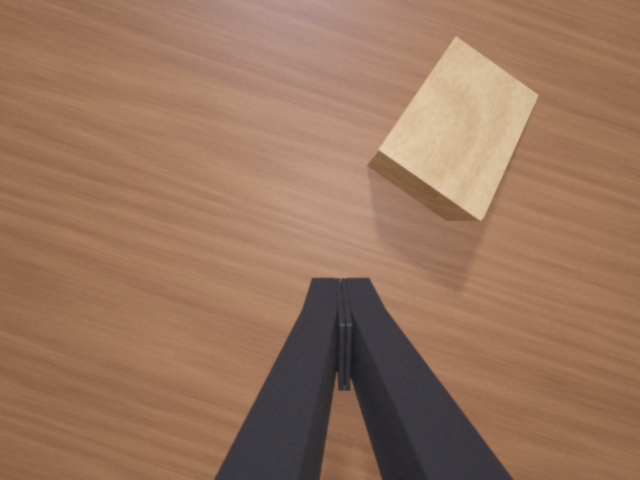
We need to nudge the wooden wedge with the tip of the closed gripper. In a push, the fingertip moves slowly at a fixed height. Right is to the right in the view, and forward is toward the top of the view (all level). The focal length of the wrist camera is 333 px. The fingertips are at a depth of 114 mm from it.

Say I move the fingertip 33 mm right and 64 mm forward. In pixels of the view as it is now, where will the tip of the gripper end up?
[441, 114]

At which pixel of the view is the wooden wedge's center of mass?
[447, 142]

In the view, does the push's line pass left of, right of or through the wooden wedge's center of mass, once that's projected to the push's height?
Left of it

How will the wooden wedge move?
It slides, and turns clockwise by about 25° (seen from above).

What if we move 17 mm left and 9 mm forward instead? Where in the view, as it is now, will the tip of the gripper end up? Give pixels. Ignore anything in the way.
[289, 278]
